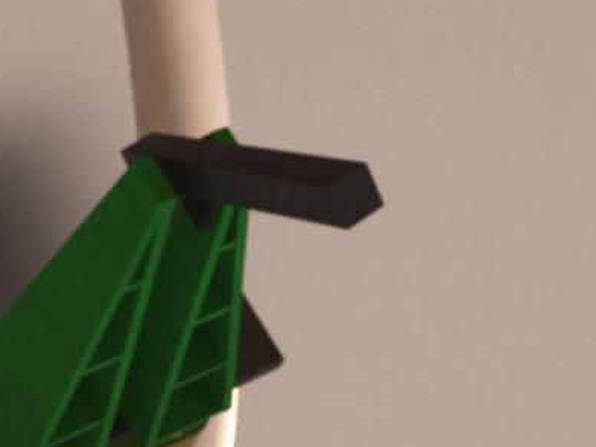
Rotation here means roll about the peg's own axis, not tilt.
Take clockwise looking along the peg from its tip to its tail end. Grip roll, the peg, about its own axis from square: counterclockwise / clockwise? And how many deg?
10.6° counterclockwise
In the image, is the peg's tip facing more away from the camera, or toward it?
Toward
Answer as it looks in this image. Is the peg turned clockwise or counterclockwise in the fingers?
Counterclockwise
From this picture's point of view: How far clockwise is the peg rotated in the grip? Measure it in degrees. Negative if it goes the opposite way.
-10.6
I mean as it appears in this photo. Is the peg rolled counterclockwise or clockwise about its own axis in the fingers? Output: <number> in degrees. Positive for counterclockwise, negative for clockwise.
10.6
